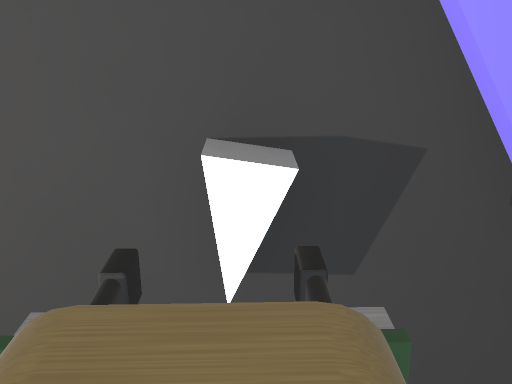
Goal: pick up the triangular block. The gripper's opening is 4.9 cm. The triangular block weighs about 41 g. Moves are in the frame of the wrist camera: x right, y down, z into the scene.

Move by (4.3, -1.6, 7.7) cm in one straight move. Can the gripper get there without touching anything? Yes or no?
No

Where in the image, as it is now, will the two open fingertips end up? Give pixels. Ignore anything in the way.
(268, 211) and (372, 210)

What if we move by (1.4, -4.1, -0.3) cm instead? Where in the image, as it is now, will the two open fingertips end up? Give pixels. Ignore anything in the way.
(183, 142) and (339, 140)

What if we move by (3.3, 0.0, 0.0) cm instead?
(245, 272) and (398, 269)

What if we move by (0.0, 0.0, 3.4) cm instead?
(160, 258) and (287, 256)

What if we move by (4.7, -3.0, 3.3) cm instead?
(282, 179) and (409, 177)

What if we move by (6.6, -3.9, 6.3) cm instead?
(321, 162) and (431, 161)

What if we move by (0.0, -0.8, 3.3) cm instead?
(160, 237) and (287, 235)

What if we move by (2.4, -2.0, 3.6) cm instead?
(223, 205) and (348, 203)

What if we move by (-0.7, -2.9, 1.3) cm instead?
(127, 180) and (269, 178)
